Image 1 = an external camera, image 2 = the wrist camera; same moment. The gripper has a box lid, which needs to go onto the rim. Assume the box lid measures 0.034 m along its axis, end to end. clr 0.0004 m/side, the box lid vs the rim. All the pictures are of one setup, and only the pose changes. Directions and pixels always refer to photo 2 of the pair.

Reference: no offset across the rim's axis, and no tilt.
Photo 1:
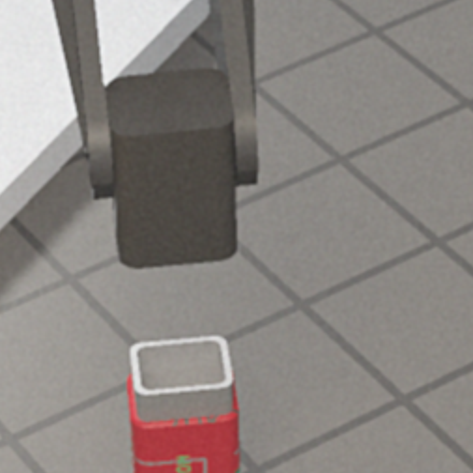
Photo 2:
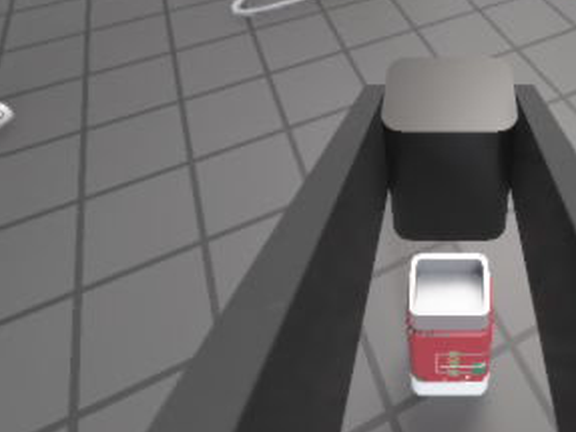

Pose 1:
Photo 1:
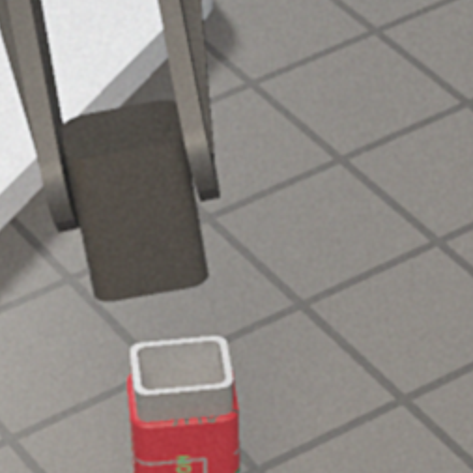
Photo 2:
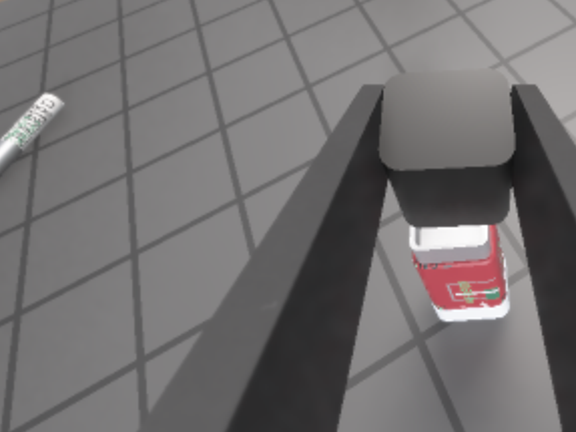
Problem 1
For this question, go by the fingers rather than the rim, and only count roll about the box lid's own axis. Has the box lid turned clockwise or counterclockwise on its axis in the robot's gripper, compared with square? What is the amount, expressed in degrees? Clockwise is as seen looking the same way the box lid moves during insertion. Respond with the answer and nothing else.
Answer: Counterclockwise, 2°
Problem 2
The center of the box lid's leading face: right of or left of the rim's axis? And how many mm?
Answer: Right, 4.2 mm
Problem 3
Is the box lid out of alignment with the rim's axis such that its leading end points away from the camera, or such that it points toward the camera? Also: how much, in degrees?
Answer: Away, 11°
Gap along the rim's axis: 23.5 mm

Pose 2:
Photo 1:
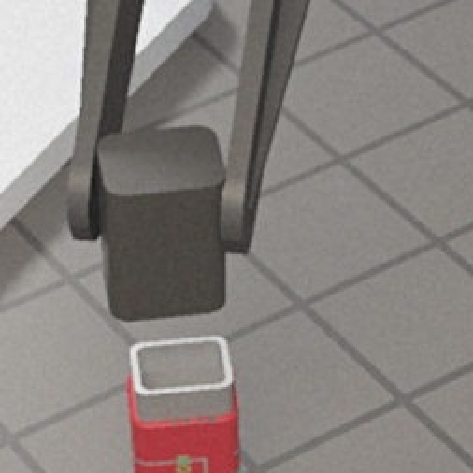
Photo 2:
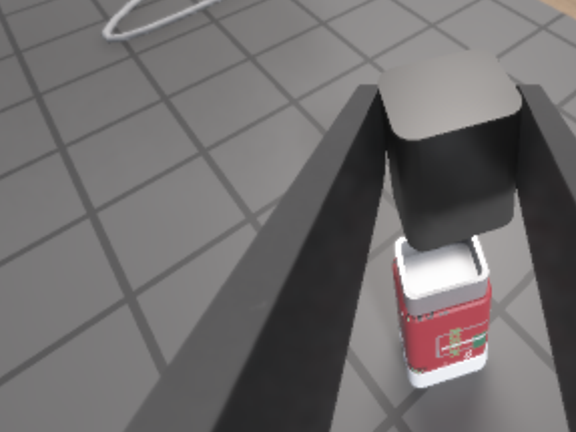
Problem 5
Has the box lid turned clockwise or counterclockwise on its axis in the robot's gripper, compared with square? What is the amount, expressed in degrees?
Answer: Counterclockwise, 19°
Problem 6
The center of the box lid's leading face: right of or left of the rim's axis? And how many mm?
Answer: Right, 2.7 mm
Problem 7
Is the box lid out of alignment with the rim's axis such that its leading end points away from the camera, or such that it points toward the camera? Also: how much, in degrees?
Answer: Toward, 1°
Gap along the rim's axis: 22.2 mm

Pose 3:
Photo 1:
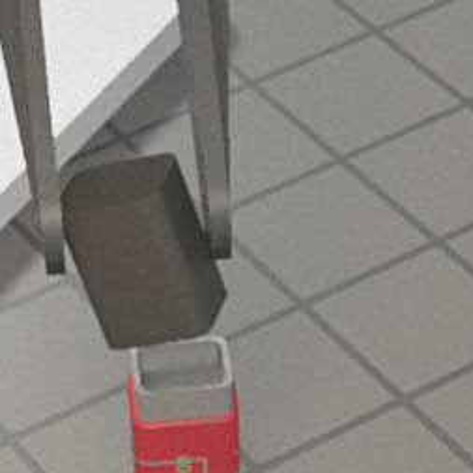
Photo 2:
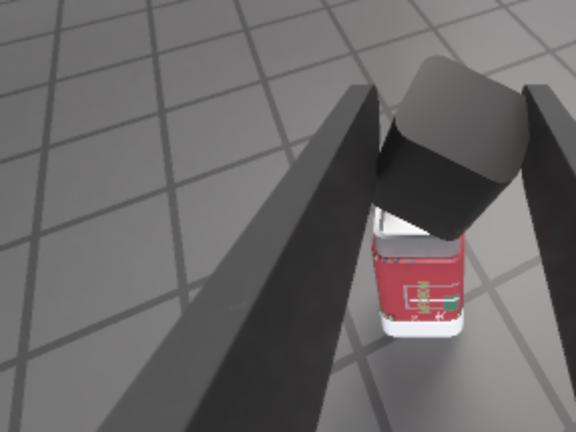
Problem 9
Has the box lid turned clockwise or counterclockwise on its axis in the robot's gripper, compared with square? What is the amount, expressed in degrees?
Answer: Clockwise, 21°
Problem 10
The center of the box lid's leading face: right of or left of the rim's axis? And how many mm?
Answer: Right, 2.0 mm
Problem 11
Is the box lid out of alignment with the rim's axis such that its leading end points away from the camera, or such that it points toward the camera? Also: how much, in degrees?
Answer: Away, 16°
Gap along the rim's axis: 11.4 mm

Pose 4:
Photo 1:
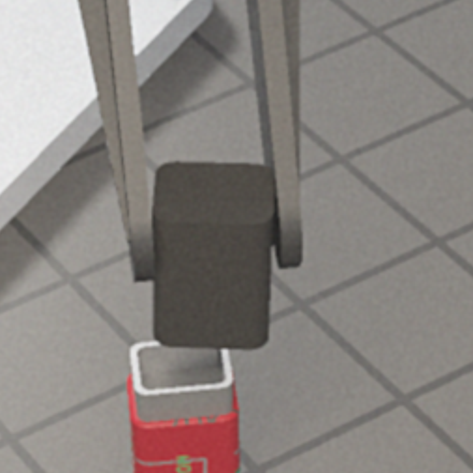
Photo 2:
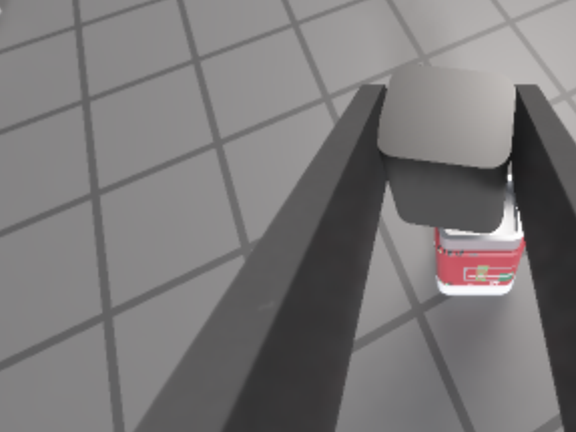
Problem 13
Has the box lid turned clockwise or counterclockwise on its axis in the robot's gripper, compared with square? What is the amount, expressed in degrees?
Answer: Clockwise, 9°
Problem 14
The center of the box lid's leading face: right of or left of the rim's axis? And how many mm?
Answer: Left, 6.9 mm
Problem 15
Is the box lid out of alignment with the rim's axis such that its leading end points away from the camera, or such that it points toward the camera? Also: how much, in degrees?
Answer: 0°
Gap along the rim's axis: 12.4 mm

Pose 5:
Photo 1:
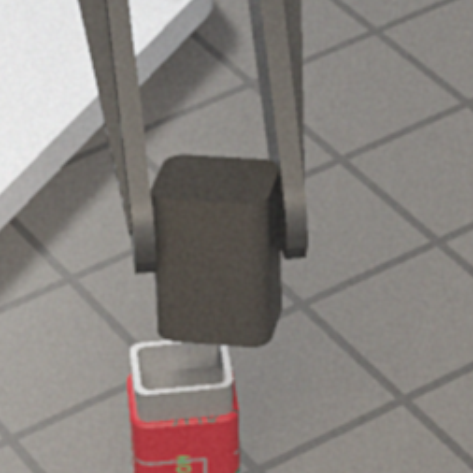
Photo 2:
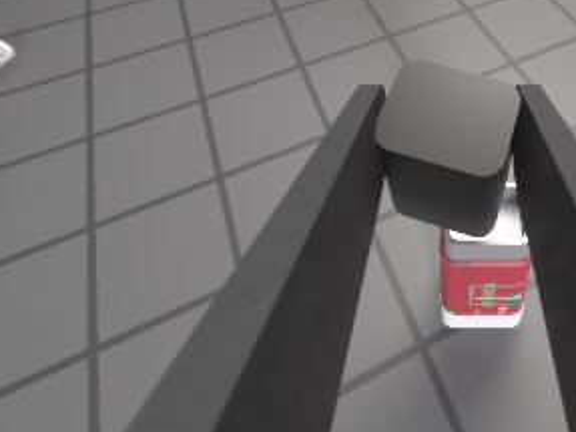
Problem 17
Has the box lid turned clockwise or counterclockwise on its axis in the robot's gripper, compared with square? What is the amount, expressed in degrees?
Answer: Clockwise, 17°
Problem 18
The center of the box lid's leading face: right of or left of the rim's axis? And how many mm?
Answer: Left, 8.6 mm
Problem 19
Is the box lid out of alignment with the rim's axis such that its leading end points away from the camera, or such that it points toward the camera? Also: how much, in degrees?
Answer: Away, 10°
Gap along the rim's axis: 11.5 mm
